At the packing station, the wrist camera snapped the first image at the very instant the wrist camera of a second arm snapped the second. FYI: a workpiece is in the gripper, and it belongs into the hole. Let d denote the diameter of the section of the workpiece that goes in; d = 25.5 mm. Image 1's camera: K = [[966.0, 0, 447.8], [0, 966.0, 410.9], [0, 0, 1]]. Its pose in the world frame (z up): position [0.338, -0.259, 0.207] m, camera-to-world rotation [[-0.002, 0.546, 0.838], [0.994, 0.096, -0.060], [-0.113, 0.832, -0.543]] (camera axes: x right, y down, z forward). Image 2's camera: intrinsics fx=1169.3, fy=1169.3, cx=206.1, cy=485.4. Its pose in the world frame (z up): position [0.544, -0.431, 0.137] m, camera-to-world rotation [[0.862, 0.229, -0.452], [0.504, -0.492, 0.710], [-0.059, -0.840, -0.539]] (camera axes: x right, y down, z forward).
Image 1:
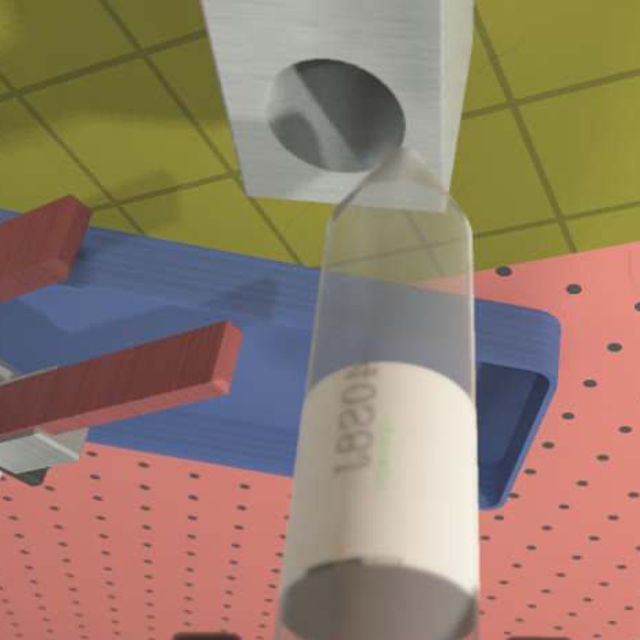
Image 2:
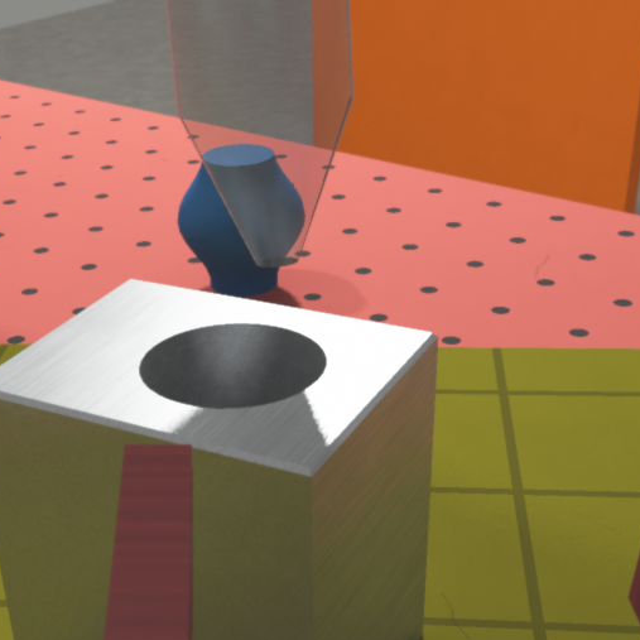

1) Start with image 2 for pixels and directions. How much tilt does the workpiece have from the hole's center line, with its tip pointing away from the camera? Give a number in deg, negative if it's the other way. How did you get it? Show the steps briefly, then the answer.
If it were straight, the workpiece would be seen about 68° from end-on
It's seen about 77° from end-on
Its rear end leans 77 - 68 = 9° away from the camera, so its tip points towards the camera
Final answer: -9
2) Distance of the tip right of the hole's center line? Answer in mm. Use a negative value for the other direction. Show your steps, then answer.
Tip at (277, 262), hole at (232, 362)
Gap along the axis ≈ 10.1 mm
Pushed straight in, it lands at (279, 323)
Its miss has a component of 48.1 px right
Scale that way ≈ 6.57 px/mm
Offset = 48.1 / 6.57 = 7.3 mm
Final answer: 7.3
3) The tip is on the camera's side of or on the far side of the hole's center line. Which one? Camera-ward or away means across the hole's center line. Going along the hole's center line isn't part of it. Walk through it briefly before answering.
Image 2: tip at (277, 262), hole at (232, 362)
Image 1: tip at (403, 161), hole at (335, 119)
Let g be the gap along the axis, d the offset away from image 2's camera, and s the offset to the right in image 2
s ≈ 7.3 mm
In image 2 it looks 14.8 mm out along the axis: 0.89 g + 0.45 d - 0.01 s = 14.8
In image 1 it looks 3.5 mm out along the axis: 0.67 g - 0.54 d + 0.51 s = 3.5
Solving: g = 10.1 mm, d = 13.0 mm
Final answer: Far side
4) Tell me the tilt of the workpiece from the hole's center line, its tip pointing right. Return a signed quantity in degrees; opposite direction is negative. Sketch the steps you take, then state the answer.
Tip at (277, 262)
30 mm back along its center line: (261, 53)
If it were straight, that would be at (271, 57)
The difference has a component of 9.8 px left
At about 7.15 px/mm, that's 9.8 / 7.15 = 1.4 mm
Its rear end leans asin(1.4 / 30) = 3° that way, so its tip points right
Final answer: 3
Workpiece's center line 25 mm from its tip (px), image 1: (399, 249)
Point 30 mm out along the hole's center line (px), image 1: (305, 231)
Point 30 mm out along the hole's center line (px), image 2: (222, 162)
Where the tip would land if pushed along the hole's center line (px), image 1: (411, 125)
